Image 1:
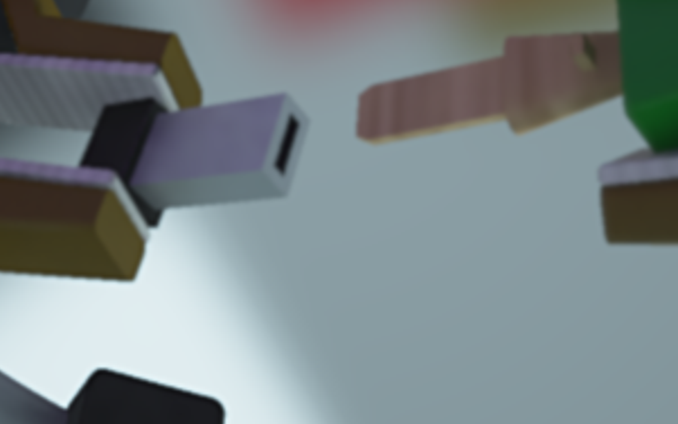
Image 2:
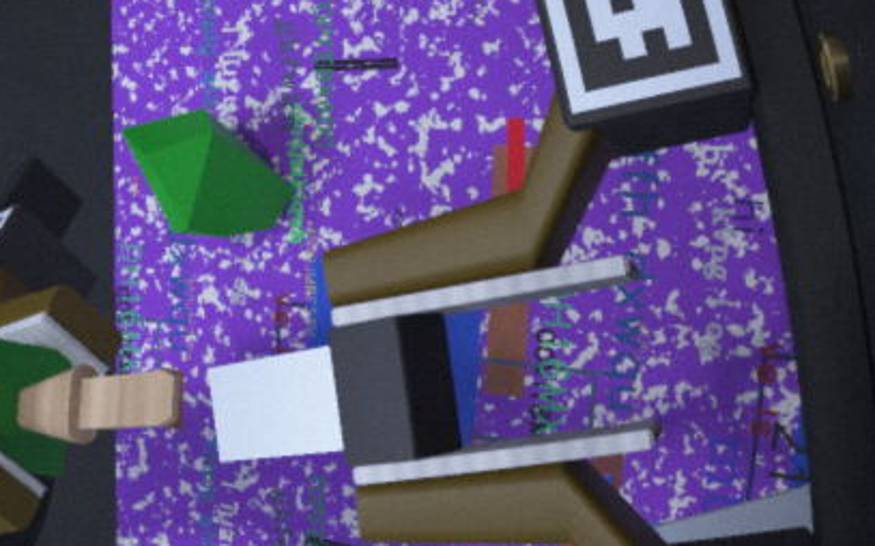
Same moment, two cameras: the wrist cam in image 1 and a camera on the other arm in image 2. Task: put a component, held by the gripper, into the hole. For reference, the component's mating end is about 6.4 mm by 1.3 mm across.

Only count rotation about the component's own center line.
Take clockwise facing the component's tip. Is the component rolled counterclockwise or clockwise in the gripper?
counterclockwise
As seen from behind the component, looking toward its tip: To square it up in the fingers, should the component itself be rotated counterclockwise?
yes
